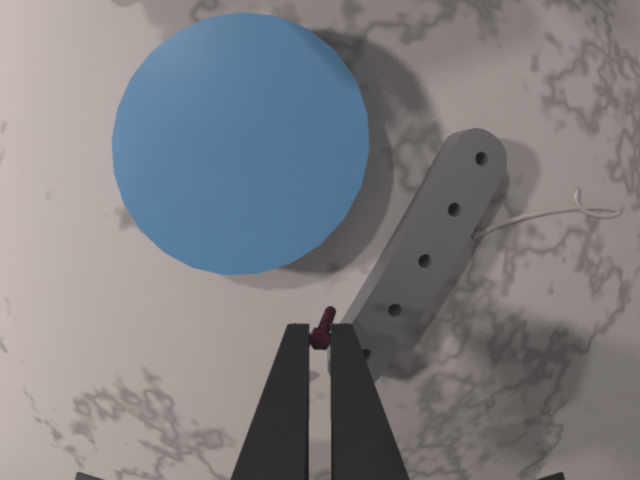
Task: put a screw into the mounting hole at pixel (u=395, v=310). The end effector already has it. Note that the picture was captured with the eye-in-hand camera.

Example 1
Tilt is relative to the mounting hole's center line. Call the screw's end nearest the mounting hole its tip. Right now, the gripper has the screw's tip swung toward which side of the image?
Right

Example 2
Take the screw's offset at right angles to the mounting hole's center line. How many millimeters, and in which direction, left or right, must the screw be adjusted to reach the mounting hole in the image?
22.4 mm, right

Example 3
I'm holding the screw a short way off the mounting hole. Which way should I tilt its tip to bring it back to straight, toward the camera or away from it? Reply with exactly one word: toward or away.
toward

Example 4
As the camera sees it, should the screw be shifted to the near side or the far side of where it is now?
the far side

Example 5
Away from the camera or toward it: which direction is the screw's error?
Toward the camera.
